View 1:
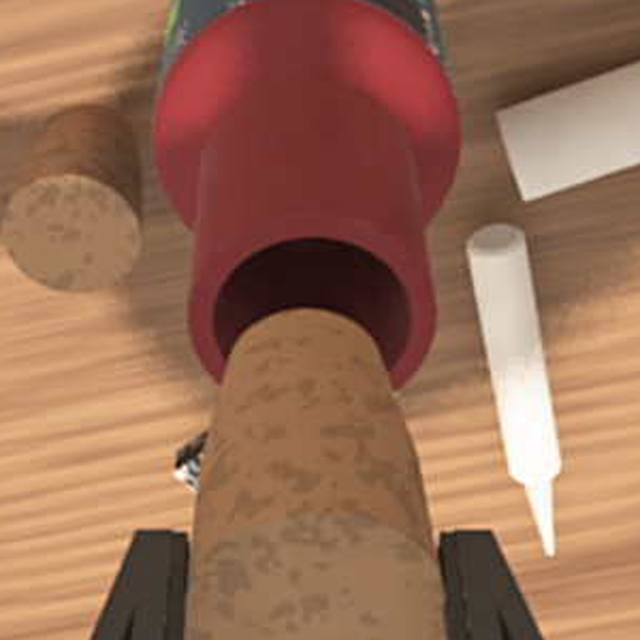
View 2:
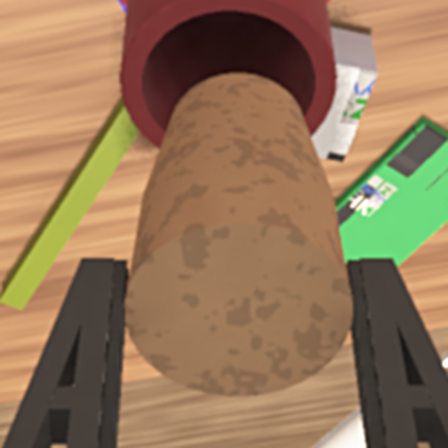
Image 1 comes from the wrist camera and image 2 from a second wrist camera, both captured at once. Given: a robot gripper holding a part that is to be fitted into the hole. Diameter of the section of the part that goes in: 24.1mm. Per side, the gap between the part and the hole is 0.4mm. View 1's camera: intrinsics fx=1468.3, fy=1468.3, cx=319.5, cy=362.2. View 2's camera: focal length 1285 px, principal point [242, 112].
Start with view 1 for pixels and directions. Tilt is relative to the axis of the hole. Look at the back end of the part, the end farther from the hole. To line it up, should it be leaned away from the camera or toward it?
Toward it

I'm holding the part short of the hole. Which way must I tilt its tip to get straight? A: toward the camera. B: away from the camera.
B

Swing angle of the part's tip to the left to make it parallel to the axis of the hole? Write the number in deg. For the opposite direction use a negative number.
-1

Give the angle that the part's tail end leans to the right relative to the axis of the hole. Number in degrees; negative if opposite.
1
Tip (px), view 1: [304, 371]
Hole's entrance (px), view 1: [312, 322]
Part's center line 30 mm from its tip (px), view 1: [313, 555]
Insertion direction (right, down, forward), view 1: [-0.02, -0.58, 0.81]
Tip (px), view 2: [237, 131]
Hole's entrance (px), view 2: [228, 85]
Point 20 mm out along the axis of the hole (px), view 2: [230, 172]
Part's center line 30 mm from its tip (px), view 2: [238, 273]
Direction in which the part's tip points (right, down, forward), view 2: [-0.01, -0.54, 0.84]
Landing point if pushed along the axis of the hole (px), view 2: [236, 86]
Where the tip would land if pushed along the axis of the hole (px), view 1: [303, 321]

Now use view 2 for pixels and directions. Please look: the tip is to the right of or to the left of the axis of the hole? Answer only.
Right
